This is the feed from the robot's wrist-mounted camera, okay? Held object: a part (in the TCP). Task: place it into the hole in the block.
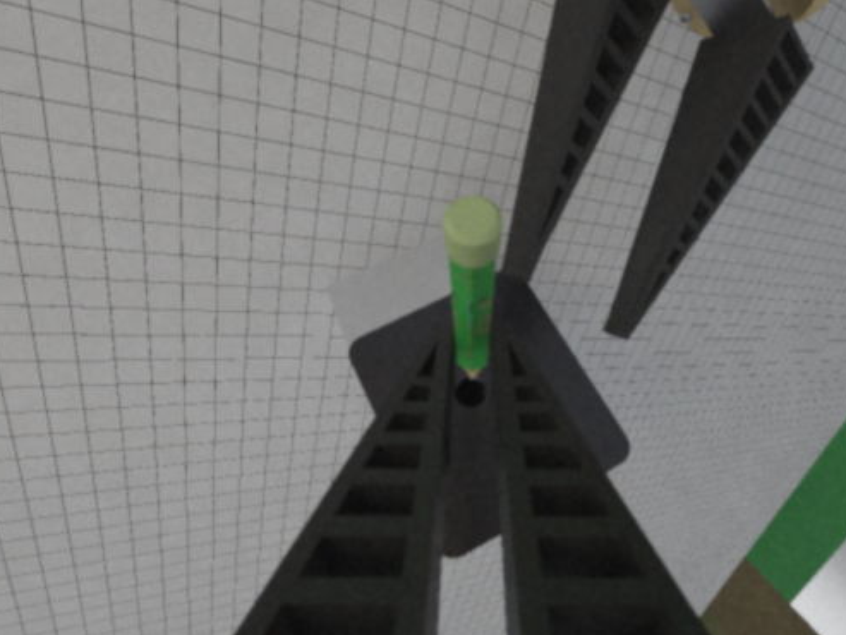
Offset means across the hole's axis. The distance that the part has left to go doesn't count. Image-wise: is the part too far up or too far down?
Too far up
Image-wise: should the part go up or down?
Down
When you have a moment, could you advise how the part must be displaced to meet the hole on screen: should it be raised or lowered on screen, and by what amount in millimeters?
Lowered, 2 mm
